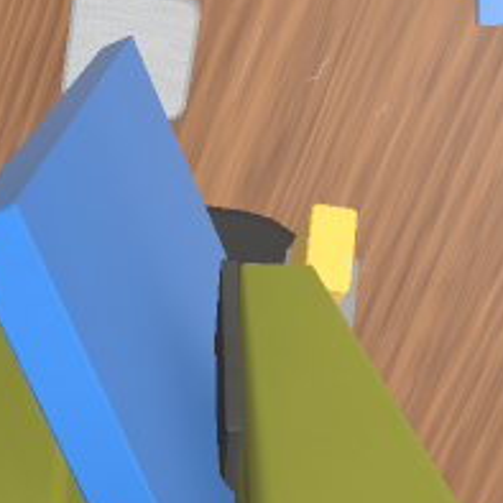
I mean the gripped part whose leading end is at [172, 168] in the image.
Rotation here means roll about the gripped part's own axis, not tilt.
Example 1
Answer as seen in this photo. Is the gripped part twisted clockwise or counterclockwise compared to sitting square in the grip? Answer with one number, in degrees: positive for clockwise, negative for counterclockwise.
-24

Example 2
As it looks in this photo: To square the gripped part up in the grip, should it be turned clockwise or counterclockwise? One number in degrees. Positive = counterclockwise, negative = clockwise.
-24
